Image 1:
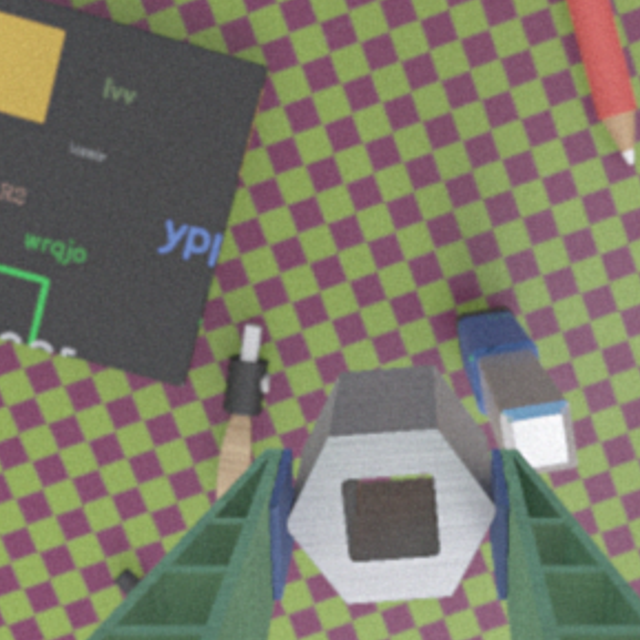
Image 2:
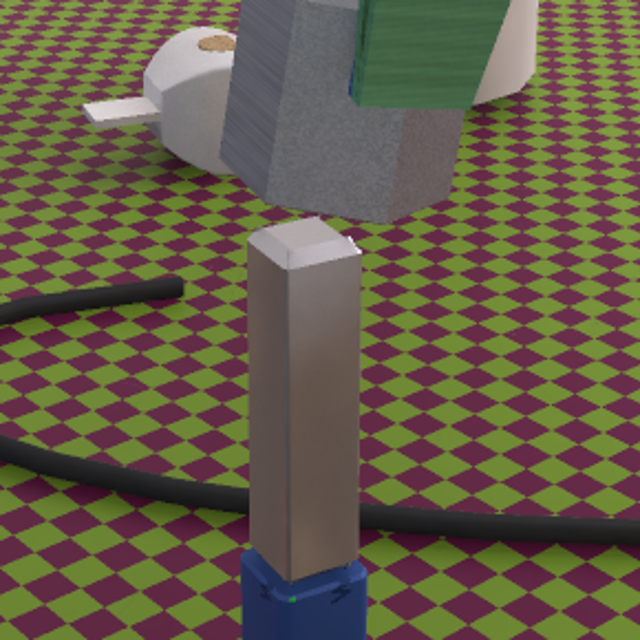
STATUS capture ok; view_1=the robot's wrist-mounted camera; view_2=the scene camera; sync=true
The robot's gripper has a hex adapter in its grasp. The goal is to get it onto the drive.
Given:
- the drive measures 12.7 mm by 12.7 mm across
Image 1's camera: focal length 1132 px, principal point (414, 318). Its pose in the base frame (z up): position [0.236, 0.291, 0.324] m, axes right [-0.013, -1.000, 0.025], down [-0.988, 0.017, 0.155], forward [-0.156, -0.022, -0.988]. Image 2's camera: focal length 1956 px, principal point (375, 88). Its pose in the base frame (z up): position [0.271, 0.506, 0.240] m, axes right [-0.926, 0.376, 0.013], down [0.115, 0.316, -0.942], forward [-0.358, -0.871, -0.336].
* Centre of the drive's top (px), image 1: (540, 442)
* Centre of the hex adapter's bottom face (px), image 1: (394, 442)
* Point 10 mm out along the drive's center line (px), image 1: (548, 457)
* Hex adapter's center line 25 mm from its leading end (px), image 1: (391, 514)
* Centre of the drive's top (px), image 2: (303, 232)
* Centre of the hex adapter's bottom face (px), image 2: (333, 179)
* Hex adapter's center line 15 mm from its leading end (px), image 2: (352, 68)
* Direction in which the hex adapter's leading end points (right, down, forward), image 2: [-0.16, 0.94, 0.30]
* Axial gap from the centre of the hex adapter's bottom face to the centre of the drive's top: 19.1 mm
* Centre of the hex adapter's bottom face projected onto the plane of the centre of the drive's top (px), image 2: (332, 315)
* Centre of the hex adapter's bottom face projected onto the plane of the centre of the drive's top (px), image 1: (393, 414)
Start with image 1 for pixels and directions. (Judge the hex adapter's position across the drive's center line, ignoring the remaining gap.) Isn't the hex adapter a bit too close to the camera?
Yes
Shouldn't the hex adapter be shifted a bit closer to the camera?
No
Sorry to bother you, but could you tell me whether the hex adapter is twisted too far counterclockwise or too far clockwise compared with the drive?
Clockwise
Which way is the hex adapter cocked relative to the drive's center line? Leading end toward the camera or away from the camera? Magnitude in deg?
Toward, 8°
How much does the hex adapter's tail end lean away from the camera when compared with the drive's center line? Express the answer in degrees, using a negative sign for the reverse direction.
8
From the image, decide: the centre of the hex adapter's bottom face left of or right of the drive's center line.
Left
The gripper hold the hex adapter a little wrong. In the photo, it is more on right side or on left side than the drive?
Left side
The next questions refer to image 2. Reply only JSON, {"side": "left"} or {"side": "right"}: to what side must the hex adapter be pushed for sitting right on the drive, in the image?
{"side": "left"}
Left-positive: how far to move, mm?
4.0 mm
